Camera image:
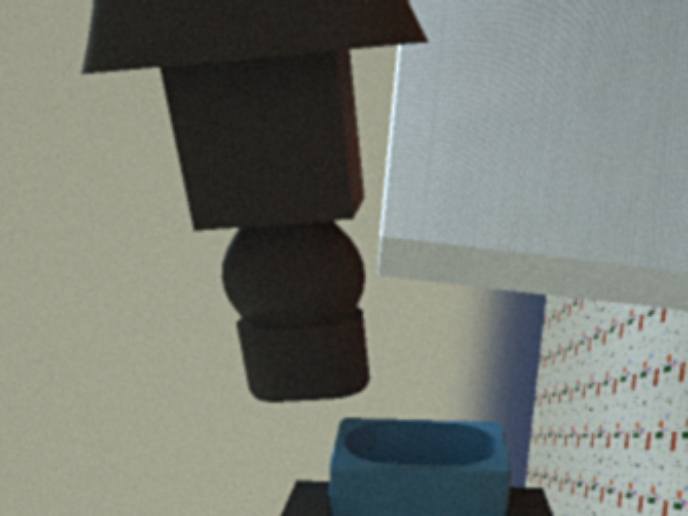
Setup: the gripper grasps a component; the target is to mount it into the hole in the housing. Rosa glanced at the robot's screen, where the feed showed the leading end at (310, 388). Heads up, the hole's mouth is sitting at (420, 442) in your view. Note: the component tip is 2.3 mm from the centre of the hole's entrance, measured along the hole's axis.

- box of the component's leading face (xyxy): [252, 374, 367, 402]

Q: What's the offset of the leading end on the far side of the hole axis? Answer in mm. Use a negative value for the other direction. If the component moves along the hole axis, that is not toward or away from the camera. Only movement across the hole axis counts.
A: 16.2

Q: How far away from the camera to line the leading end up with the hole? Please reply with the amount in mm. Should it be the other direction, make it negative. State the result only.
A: -16.2

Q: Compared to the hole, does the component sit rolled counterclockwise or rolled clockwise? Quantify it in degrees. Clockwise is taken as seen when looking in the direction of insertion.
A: clockwise, 0.9°
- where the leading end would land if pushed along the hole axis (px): (311, 400)
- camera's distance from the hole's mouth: 11.9 cm
